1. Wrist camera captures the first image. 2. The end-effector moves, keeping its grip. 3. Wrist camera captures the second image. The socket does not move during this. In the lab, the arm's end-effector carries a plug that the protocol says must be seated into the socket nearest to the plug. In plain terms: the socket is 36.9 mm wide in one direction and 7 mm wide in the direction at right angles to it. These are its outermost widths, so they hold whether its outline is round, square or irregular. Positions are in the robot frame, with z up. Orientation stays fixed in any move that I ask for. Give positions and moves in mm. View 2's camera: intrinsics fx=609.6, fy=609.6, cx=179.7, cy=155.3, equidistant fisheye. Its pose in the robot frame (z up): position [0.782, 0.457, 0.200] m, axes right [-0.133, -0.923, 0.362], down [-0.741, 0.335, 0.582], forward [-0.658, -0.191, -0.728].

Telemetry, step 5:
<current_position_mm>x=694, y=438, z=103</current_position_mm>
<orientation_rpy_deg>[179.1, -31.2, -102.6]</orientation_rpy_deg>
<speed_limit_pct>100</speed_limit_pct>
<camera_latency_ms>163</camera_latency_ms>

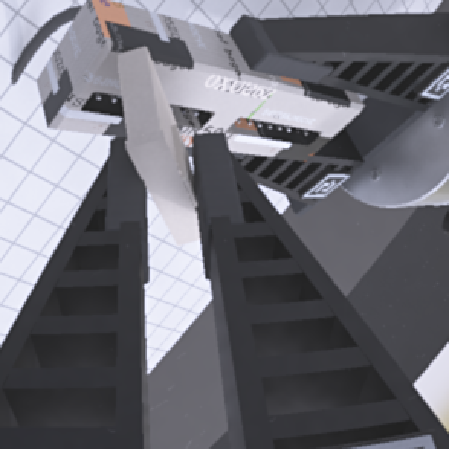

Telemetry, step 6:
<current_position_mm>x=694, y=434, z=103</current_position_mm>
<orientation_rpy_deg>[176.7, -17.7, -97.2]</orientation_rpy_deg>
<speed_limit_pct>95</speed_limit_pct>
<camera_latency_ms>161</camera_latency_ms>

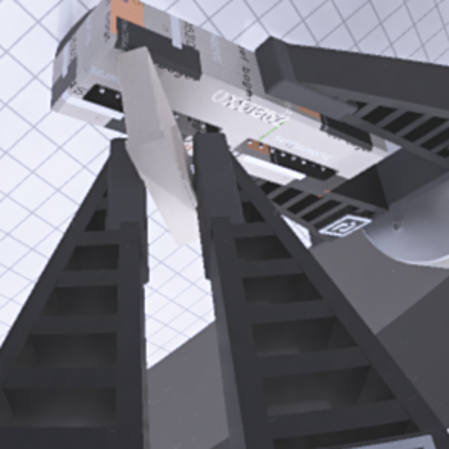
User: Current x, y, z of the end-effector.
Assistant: x=694, y=434, z=103
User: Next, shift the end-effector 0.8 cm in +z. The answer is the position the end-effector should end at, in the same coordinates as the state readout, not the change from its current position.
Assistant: x=694, y=434, z=111
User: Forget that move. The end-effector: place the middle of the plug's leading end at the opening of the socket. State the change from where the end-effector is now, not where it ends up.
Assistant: x=-6, y=-1, z=-4
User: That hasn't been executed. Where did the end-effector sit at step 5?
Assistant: x=694, y=438, z=103
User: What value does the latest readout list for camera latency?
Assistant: 161 ms
